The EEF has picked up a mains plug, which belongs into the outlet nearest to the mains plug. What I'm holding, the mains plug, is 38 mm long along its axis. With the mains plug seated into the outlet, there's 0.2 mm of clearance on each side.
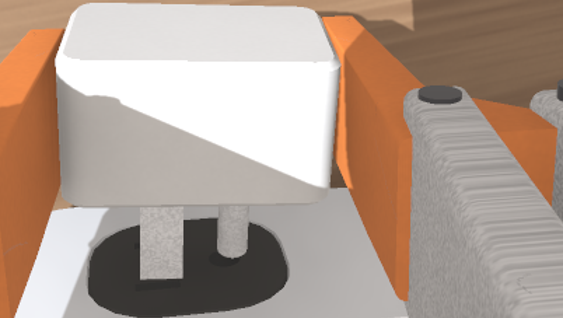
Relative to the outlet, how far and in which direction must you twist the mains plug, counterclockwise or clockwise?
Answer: Twist it 3.7° counterclockwise.
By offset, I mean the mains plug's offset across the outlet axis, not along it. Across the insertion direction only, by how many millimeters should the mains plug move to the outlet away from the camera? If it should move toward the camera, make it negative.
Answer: +1.6 mm
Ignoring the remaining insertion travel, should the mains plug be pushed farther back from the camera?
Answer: Yes.
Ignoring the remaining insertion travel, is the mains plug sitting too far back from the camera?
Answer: No.
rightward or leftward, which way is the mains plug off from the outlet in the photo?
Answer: rightward
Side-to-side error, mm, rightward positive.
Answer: 1.1 mm
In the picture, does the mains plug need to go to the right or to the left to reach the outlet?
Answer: It needs to go to the left.
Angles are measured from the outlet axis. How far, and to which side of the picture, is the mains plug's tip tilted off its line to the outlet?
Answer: 2.2° to the left
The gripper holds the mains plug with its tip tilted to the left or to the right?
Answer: The tip is tilted to the left.
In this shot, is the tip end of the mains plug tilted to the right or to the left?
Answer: It's tilted to the left.
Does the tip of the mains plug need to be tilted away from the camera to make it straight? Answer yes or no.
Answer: no
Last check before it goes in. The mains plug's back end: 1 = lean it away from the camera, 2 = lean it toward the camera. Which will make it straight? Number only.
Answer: 1
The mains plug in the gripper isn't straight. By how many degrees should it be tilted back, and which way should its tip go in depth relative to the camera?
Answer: 5.8°, tip toward the camera
